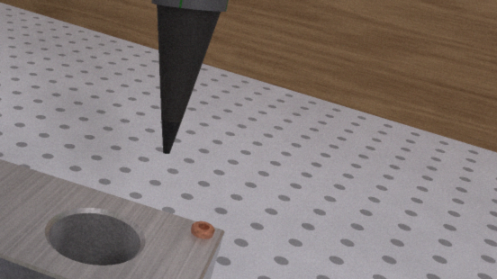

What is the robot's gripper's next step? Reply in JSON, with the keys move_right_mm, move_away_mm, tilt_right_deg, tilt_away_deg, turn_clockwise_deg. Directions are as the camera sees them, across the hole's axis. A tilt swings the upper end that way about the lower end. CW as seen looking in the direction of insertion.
{"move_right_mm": -15.0, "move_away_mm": -13.5, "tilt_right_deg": 2, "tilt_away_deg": -8, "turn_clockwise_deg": 0}
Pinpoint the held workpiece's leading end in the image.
[166, 153]
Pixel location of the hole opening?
[95, 234]
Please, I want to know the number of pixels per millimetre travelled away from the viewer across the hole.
2.1
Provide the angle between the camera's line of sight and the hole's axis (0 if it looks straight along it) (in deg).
56 deg
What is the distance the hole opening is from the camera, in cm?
14.3 cm
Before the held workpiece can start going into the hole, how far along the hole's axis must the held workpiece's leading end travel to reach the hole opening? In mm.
20.4 mm
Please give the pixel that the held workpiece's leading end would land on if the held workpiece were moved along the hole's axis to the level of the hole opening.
[153, 217]
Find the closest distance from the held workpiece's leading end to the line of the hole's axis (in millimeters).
20.2 mm
